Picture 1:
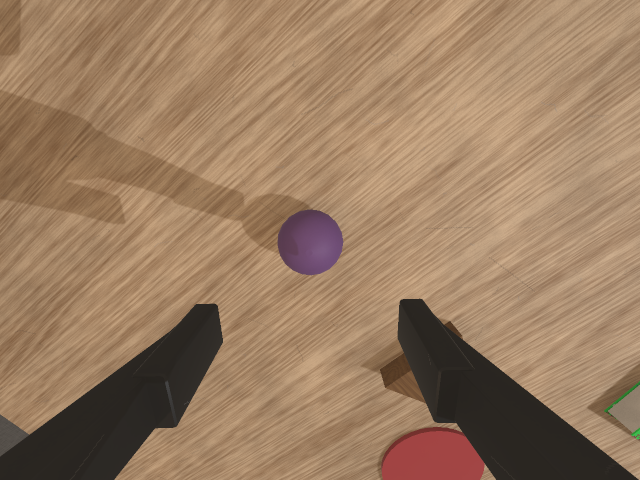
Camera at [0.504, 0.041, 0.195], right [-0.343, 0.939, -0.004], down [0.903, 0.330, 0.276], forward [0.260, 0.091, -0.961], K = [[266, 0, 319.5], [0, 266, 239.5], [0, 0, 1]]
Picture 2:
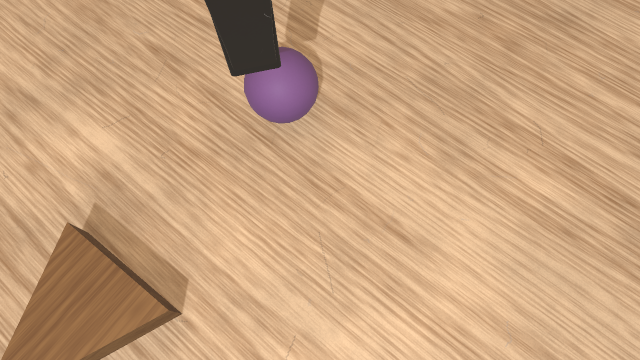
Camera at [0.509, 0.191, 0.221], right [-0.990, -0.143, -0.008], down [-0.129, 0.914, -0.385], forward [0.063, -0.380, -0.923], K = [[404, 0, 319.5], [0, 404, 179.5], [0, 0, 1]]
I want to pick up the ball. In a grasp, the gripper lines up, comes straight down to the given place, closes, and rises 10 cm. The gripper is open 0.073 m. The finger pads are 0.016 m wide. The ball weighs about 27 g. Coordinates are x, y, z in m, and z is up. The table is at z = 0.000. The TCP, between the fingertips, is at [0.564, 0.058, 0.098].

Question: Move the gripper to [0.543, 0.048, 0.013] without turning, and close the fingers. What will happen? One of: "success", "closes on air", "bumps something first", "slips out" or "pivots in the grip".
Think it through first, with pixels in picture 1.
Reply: Open fingertips: [259, 223] and [363, 220]
Their height above the table: 0.013 m
Way in: clear.
The fingers overlap it by 0.031 m from their tips.
Width at the pads: 0.042 m
Once gripped, the pads press on it about 10° from head-on.
Weight: about 27 g
Center of mass: [310, 242], 0.012 m horizontally from the middle of where it's gripped
The pads can hold that.
Answer: success
